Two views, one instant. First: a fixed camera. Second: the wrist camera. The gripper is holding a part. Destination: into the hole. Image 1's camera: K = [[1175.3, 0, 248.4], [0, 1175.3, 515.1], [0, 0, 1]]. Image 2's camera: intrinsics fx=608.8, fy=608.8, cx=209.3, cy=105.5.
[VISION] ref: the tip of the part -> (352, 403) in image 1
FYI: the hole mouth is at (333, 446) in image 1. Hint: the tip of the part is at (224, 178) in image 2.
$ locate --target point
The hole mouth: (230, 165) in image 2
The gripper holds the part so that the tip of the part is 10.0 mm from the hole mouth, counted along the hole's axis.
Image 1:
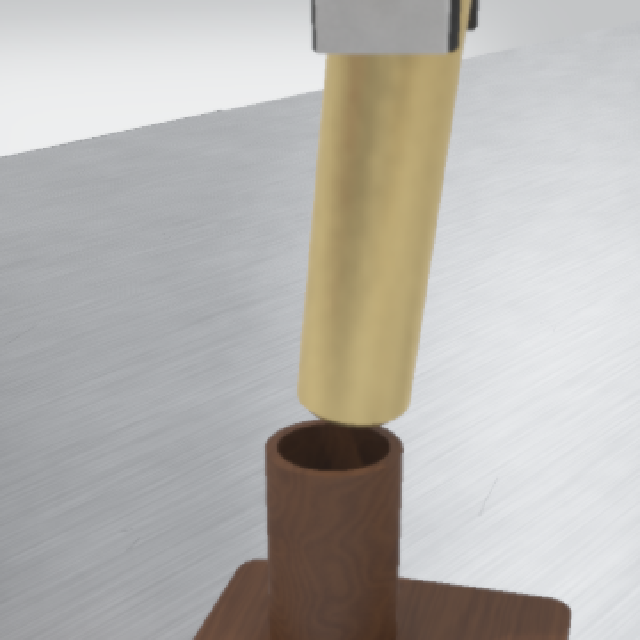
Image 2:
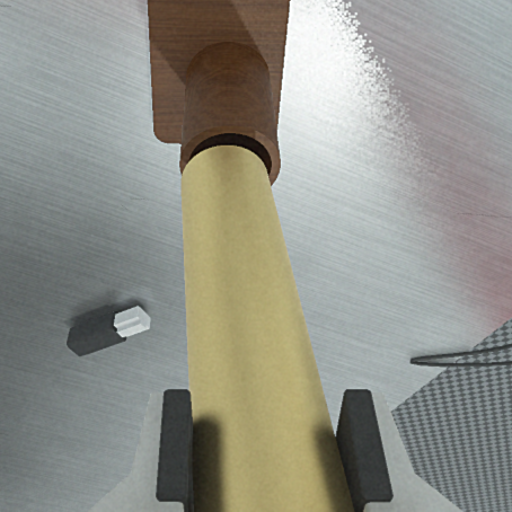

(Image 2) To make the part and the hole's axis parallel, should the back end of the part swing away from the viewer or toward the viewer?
Away
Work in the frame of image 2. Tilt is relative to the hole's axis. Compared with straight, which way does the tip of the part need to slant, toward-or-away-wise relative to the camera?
Toward the camera
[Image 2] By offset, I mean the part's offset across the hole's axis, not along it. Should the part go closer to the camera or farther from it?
Farther
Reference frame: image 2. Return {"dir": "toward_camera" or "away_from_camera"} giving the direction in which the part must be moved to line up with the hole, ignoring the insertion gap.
{"dir": "away_from_camera"}
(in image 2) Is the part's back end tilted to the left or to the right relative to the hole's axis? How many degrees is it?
Right, 5°
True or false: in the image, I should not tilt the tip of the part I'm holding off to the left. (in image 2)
True
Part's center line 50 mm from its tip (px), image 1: (378, 185)
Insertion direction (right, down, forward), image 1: [0.03, 0.88, 0.48]
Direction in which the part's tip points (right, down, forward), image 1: [-0.05, 0.82, 0.57]
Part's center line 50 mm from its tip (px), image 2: (243, 309)
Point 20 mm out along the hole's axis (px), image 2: (231, 212)
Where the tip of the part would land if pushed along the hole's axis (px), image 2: (223, 156)
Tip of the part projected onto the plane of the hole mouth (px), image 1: (351, 444)
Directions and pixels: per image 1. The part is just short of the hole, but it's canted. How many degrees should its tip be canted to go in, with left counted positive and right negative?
-5°
